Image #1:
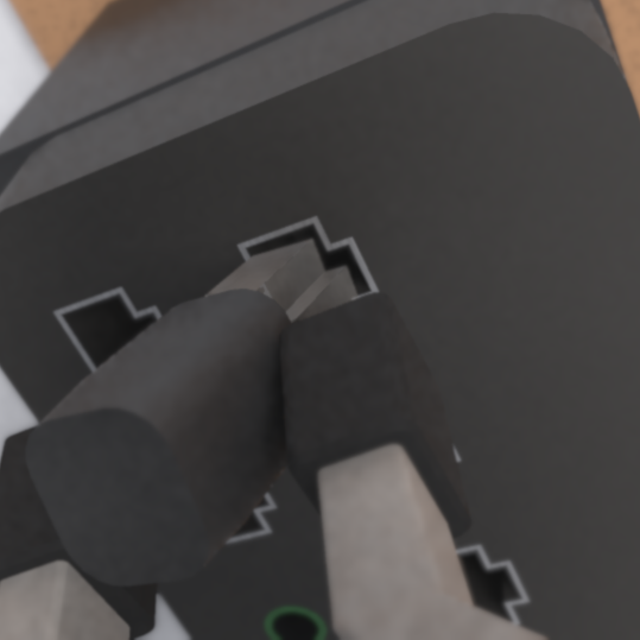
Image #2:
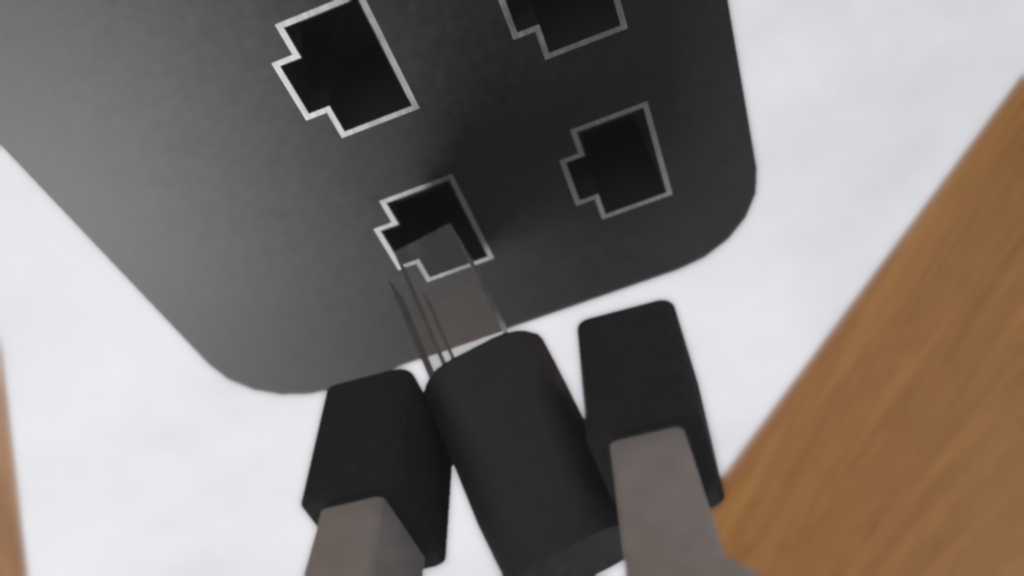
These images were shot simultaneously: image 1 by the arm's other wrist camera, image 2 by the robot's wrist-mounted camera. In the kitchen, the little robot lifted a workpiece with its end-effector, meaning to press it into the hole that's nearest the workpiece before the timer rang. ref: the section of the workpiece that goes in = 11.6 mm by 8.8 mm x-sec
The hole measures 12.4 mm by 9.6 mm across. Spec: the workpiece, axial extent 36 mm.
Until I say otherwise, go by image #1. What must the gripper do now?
Tilt the workpiece's back end 16° right and 7° farther from the camera, pivoting on its tip. Shift the workpiece 1.0 mm farther from the camera. Then guide it straight in.
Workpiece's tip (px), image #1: [304, 302]
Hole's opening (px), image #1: [305, 286]
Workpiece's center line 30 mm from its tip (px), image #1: [156, 457]
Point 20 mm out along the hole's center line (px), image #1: [282, 412]
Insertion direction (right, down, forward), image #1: [0.17, -0.53, 0.83]
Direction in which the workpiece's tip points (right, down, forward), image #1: [0.42, -0.36, 0.83]
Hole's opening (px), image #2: [438, 230]
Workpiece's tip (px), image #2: [439, 263]
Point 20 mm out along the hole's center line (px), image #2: [458, 363]
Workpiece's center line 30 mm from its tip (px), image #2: [550, 505]
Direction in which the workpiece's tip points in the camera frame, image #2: [-0.39, -0.76, 0.52]
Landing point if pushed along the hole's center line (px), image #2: [435, 236]
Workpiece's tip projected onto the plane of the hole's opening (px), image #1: [309, 278]
